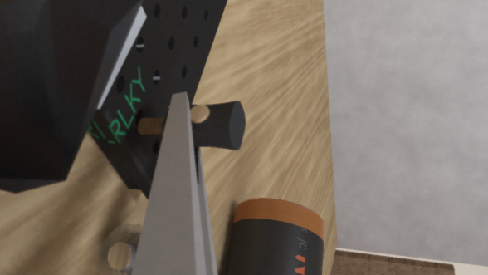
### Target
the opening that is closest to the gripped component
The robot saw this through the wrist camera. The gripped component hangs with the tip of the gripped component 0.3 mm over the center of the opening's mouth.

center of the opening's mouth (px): (139, 117)
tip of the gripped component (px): (141, 125)
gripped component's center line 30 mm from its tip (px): (212, 125)
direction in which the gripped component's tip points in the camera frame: [-0.89, 0.07, 0.45]
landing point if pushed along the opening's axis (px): (141, 125)
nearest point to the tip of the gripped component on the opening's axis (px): (140, 117)
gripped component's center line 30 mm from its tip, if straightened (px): (214, 127)
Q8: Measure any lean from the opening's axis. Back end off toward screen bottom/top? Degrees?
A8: Toward screen top, 2°
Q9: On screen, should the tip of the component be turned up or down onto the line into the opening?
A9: up
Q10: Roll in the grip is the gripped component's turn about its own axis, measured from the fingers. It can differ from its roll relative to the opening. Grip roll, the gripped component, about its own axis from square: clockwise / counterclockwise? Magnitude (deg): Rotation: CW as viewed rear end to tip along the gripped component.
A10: Hard to tell from this view: probably between 1° counterclockwise and 29° counterclockwise. A closer look or another angle would help.
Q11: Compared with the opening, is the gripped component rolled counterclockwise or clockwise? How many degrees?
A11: Unclear from this view: somewhere between 7° clockwise and 21° counterclockwise. A closer look or another angle would help.
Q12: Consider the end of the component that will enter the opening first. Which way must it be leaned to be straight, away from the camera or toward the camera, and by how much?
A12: Toward the camera, 2°
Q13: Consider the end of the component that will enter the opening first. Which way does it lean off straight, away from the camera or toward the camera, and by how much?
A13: Away from the camera, 2°
